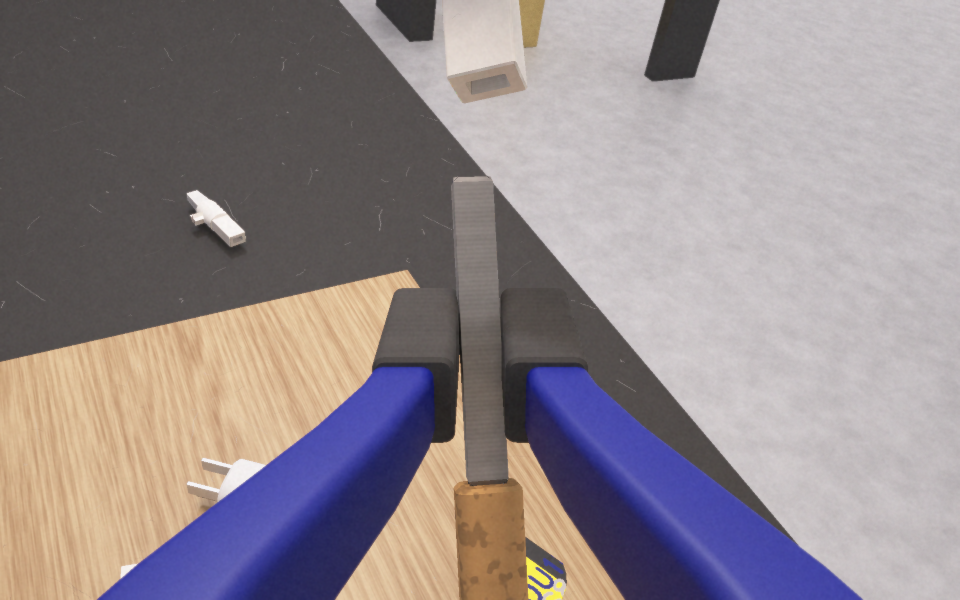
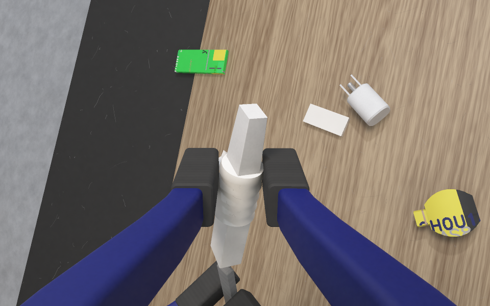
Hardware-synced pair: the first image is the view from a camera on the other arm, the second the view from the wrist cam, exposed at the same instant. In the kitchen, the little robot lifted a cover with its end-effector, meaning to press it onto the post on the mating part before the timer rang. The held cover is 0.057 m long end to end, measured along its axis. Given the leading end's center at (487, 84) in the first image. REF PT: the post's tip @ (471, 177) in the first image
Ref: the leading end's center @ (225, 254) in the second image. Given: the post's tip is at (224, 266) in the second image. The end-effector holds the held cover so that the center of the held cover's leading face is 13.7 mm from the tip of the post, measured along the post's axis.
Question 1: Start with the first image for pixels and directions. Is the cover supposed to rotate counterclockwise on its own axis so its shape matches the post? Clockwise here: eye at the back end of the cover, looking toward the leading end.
Yes
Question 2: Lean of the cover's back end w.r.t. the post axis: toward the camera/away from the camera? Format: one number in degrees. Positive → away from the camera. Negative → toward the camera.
16
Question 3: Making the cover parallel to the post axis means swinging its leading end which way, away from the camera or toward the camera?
Away
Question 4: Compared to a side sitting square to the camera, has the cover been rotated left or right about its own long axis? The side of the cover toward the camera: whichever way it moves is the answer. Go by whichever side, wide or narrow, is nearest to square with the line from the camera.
Left
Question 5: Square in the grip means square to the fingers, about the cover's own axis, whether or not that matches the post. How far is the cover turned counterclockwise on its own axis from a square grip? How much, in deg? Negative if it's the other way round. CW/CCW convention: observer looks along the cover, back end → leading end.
21
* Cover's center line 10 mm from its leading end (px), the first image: (483, 27)
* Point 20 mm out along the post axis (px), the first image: (464, 44)
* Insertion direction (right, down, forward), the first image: [0.05, 1.00, -0.02]
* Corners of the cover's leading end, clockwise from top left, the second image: (209, 245), (231, 240), (241, 264), (219, 269)
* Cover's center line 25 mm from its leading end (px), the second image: (235, 201)
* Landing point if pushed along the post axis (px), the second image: (229, 273)
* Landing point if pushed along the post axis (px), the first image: (492, 176)
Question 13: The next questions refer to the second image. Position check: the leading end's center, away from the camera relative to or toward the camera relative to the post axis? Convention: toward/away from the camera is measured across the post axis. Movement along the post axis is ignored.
Toward
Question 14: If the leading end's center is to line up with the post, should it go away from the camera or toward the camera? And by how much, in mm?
3 mm away
